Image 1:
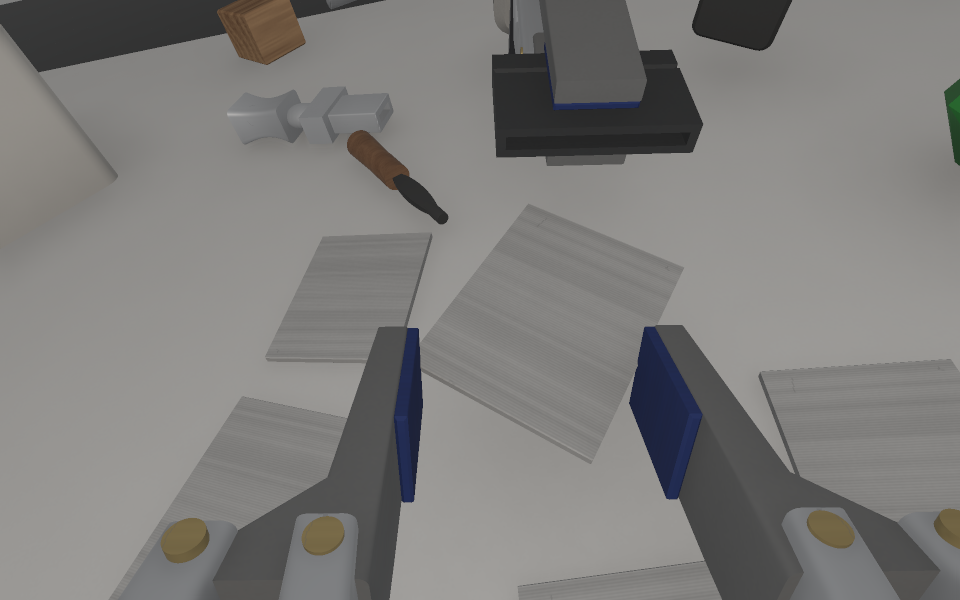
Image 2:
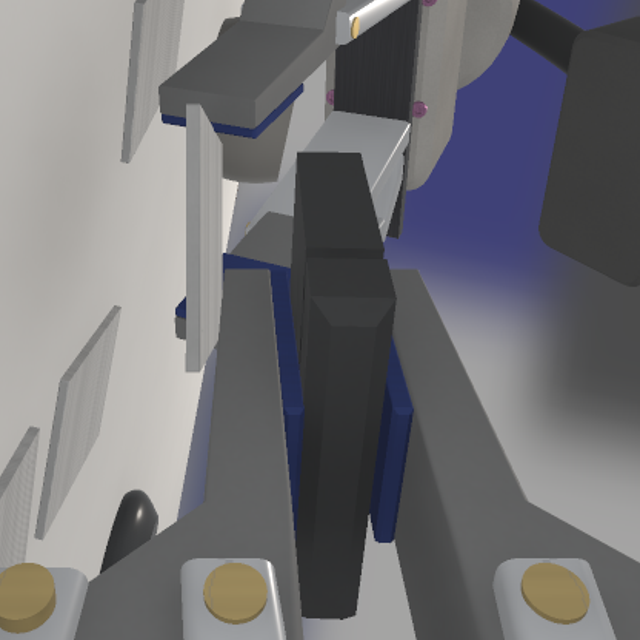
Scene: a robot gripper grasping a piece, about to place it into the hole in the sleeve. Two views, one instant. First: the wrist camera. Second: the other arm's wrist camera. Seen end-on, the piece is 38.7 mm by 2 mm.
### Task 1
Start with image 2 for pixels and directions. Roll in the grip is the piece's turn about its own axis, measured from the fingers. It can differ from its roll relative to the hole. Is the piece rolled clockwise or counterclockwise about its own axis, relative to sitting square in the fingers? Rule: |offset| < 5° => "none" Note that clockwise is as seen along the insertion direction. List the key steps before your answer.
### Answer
Across its leading end, its midline runs from (192,372) to (192,104)
Square in the fingers, that would run from (191,372) to (193,104)
So it's rolled about 0°
=> none

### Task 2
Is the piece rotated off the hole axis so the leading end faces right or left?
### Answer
Left

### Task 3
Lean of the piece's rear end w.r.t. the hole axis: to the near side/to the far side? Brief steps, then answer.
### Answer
Leading end at (192,237)
50 mm back along its center line: (216,238)
If it were straight, that would be at (210,104)
The difference has a component of 116.6 px to the far side
At about 4.46 px/mm, that's 116.6 / 4.46 = 26.1 mm
Its rear end leans asin(26.1 / 50) = 31° that way, so its leading end points to the near side
=> Far side

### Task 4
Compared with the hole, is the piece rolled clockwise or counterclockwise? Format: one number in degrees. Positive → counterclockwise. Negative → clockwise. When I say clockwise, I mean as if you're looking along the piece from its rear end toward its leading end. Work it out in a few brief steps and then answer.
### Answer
Across its leading end, its midline runs from (192,372) to (192,104)
Matched to the hole, that would run from (188,372) to (197,104)
So it's rolled about 2° clockwise
=> -2

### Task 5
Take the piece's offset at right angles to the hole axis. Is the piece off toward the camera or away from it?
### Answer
toward

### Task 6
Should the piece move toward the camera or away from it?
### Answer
away
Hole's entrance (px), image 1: (597,141)
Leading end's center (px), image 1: (602,236)
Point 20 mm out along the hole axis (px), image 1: (611,205)
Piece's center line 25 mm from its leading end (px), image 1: (555,311)
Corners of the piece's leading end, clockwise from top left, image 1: (528,202), (684,266), (681,272), (528,209)
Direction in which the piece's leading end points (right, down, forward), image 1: [0.51, -0.68, 0.52]
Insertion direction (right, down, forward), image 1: [-0.01, -0.81, 0.58]
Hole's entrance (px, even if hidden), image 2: (317,303)
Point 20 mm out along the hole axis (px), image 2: (309,226)
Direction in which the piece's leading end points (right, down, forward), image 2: [-0.07, -0.04, -1.00]
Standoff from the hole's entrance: 12.3 mm
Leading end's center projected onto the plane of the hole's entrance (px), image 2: (186,286)
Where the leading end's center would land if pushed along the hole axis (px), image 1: (594,199)
